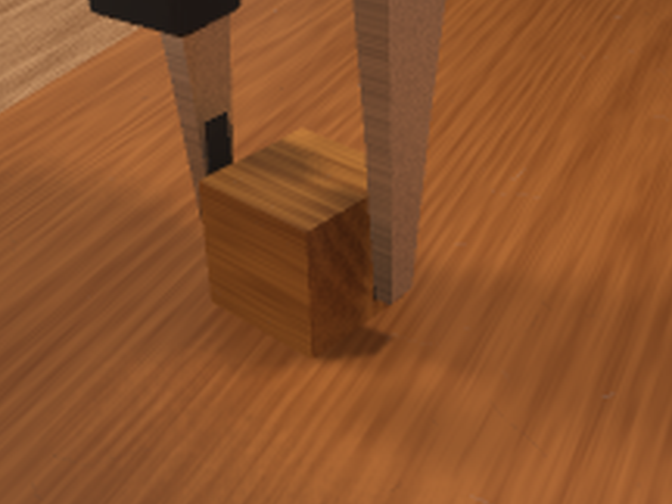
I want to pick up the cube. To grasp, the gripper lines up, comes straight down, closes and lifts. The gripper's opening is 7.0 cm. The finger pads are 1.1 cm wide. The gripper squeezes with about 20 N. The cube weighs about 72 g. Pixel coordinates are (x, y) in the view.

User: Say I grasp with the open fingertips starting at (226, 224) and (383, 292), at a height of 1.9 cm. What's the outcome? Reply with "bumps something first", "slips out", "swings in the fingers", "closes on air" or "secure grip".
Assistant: secure grip
